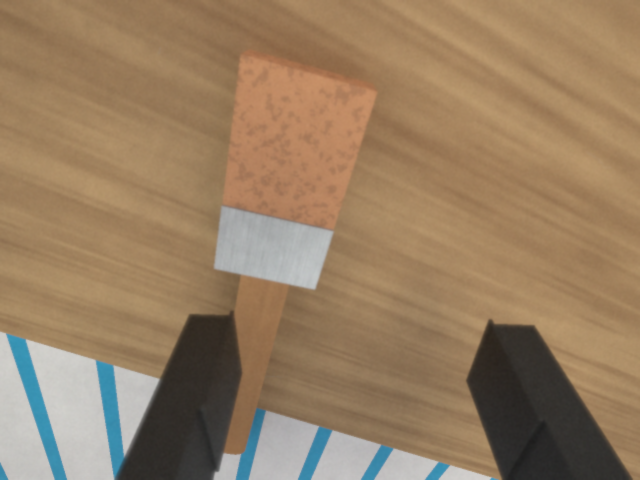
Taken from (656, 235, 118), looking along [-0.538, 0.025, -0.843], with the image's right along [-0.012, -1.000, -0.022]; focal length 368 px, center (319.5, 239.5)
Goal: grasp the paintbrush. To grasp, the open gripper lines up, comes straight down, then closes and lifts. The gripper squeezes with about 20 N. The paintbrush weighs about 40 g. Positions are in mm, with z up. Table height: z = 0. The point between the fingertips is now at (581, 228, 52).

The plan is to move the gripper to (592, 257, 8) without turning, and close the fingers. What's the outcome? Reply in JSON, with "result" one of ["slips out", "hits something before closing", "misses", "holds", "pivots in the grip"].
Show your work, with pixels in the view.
Open fingertips: (177, 222) and (356, 228)
Their height above the table: 8 mm
Way in: clear.
The fingers overlap it by 5 mm from their tips.
Width at the pads: 42 mm
Once gripped, the pads press on it head-on.
Weight: about 40 g
Center of mass: (263, 289), 32 mm horizontally from the middle of where it's gripped
The pads can hold that.
Answer: {"result": "holds"}

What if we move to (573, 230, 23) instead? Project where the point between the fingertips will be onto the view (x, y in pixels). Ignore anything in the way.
(345, 297)

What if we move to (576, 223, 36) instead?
(369, 317)

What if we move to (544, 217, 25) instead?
(377, 360)
